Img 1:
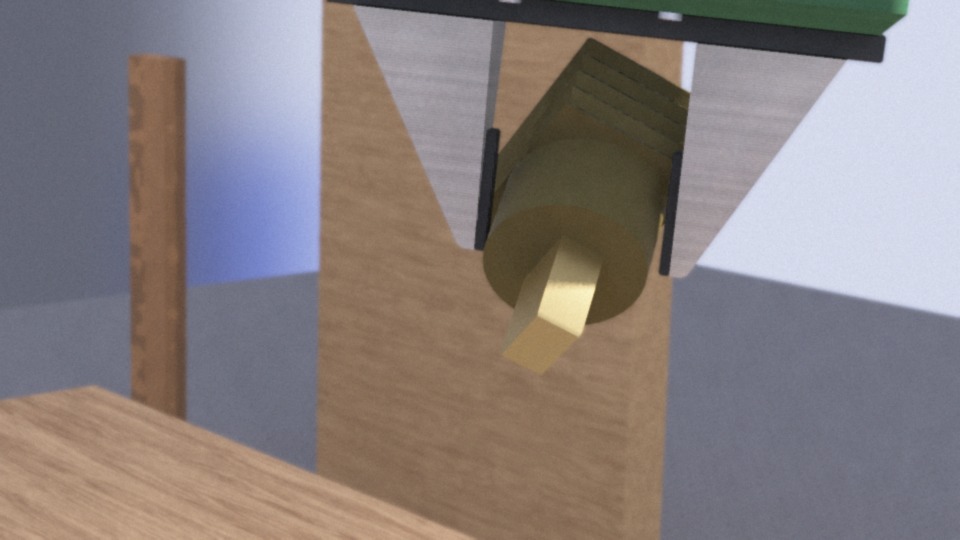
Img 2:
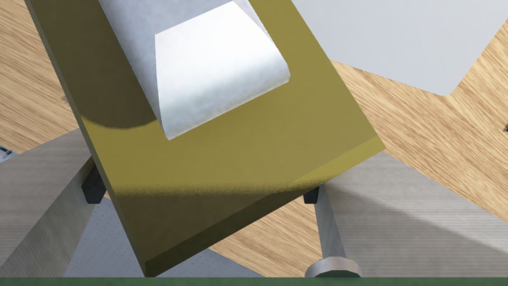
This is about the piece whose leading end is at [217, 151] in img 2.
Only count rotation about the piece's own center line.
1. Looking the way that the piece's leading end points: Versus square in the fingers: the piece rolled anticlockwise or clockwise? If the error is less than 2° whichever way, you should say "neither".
Anticlockwise
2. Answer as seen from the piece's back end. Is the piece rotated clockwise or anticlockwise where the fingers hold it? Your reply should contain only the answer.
Anticlockwise
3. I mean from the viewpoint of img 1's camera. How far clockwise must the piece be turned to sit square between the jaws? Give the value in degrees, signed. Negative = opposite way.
-28
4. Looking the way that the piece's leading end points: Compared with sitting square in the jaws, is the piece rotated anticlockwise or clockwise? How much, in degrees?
Anticlockwise, 28°
